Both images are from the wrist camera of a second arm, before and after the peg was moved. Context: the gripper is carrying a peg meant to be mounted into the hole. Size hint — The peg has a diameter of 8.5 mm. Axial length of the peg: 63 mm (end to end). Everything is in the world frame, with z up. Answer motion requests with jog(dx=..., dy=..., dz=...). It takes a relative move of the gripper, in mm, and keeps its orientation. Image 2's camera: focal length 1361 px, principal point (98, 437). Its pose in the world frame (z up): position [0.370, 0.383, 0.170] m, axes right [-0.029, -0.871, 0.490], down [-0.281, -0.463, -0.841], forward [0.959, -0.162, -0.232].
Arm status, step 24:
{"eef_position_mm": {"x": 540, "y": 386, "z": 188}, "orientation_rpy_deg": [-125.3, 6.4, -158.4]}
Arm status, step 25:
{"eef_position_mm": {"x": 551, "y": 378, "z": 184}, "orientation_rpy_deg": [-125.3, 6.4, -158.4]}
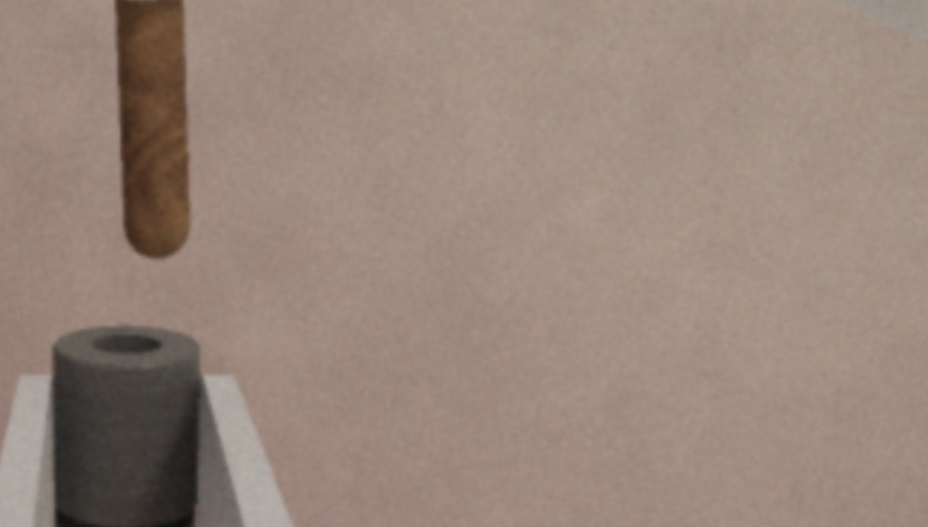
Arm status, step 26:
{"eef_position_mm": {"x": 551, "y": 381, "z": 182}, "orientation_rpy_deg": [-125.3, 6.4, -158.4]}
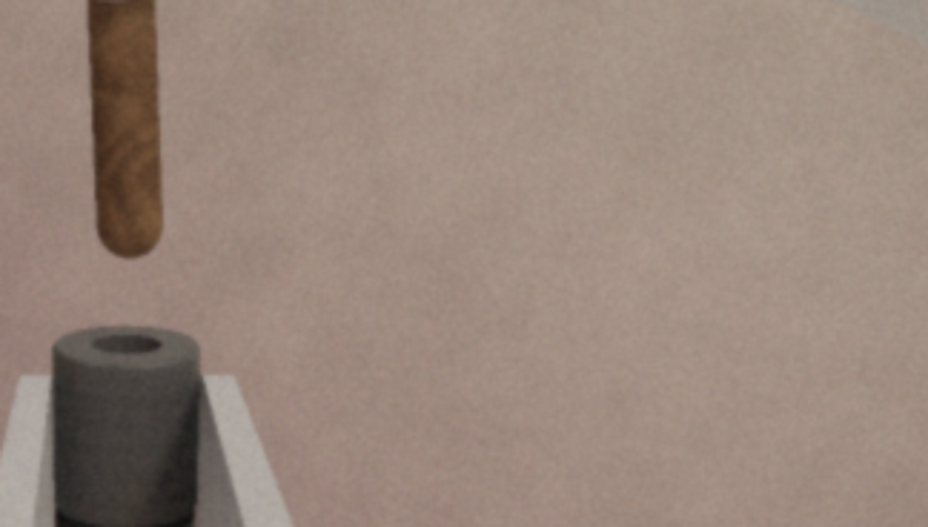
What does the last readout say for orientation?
[-125.3, 6.4, -158.4]
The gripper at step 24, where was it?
{"x": 540, "y": 386, "z": 188}
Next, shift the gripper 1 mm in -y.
jog(dx=0, dy=-1, dz=0)
